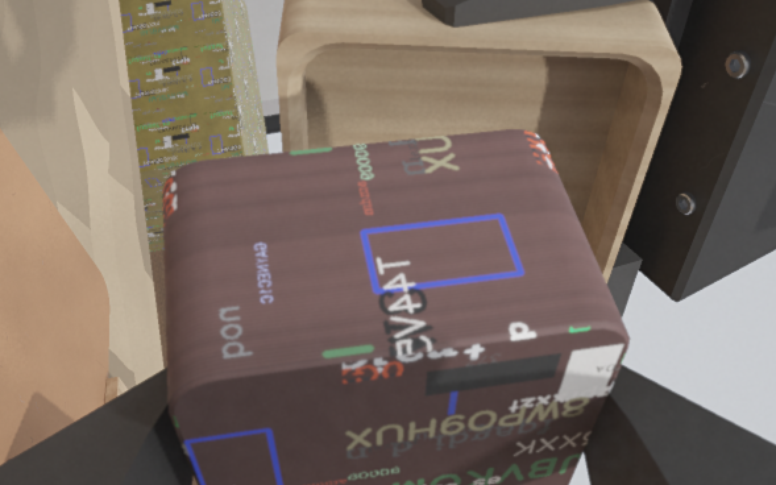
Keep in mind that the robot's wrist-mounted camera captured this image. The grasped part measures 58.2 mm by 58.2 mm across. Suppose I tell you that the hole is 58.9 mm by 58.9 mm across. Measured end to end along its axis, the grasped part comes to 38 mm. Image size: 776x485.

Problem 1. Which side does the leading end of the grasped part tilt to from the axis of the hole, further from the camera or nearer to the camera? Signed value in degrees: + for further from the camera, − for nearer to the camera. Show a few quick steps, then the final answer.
If it were straight, the grasped part would be seen about 44° from end-on
It's seen about 49° from end-on
Its tail end leans 49 - 44 = 5° further from the camera, so its leading end points nearer to the camera
Answer: -5
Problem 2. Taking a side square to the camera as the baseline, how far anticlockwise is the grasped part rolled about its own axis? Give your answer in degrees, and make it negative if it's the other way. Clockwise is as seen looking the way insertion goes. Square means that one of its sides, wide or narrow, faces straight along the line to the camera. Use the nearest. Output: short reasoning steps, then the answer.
Across its leading end, its midline runs from (195, 297) to (520, 257)
Square to the camera, that would run from (200, 310) to (522, 243)
So it's rolled about 7° clockwise
Answer: -7
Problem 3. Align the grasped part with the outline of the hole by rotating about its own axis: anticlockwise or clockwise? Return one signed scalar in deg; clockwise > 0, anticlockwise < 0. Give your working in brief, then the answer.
Across its leading end, its midline runs from (195, 297) to (520, 257)
Matched to the hole, that would run from (194, 293) to (519, 261)
So it's rolled about 2° anticlockwise
Answer: 2
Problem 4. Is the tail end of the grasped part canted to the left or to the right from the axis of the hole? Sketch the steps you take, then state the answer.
Leading end at (362, 276)
30 mm back along its center line: (393, 423)
If it were straight, that would be at (360, 417)
The difference has a component of 31.6 px to the right
At about 6.64 px/mm, that's 31.6 / 6.64 = 4.8 mm
Its tail end leans asin(4.8 / 30) = 9° that way, so its leading end points to the left
Answer: right
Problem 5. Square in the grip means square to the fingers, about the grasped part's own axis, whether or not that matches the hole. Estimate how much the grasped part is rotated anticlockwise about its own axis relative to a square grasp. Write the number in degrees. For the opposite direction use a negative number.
-1
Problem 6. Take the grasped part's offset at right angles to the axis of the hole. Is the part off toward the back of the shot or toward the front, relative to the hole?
Toward the front
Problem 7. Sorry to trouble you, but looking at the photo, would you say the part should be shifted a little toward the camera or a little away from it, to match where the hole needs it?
away
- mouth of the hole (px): (461, 204)
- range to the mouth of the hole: 15.5 cm
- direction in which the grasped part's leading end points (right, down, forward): [-0.19, -0.81, 0.56]
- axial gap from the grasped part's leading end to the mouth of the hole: 19.3 mm
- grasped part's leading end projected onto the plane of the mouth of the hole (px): (363, 205)
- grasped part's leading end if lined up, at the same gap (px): (469, 276)
